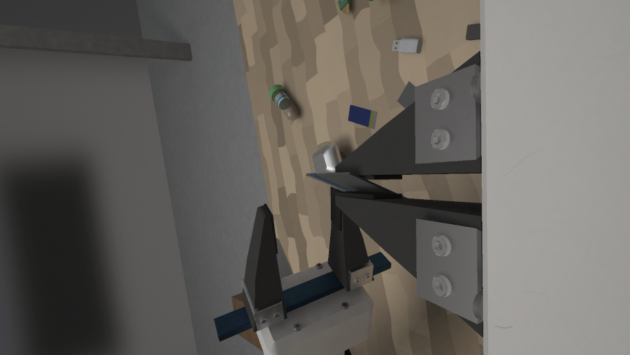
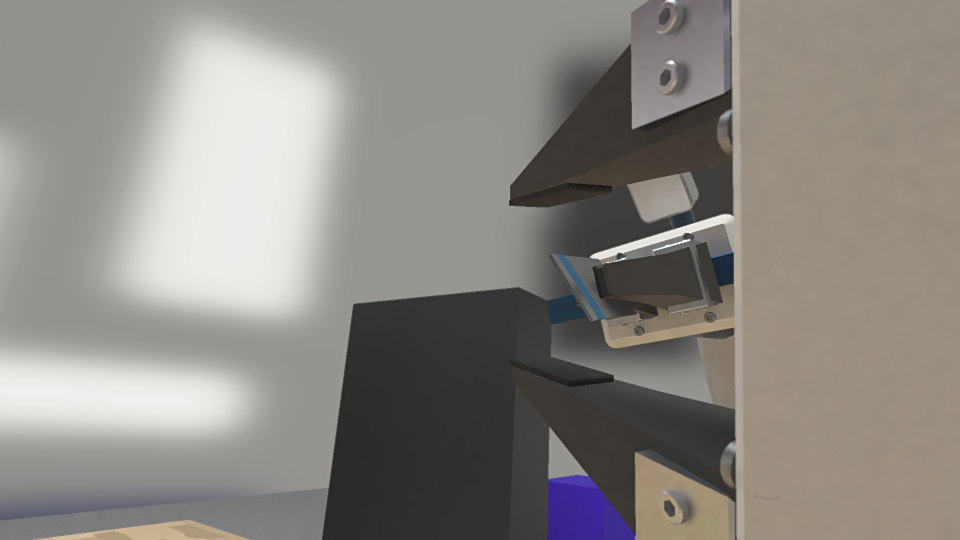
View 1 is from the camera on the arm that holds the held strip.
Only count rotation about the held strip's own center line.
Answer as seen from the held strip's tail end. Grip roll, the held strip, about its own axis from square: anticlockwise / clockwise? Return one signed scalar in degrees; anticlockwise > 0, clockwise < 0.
-22
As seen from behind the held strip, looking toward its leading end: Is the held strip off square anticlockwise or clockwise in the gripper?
clockwise
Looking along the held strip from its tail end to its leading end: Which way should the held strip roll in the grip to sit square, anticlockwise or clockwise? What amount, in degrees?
22° anticlockwise
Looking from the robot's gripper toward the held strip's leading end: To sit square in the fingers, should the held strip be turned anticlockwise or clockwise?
anticlockwise
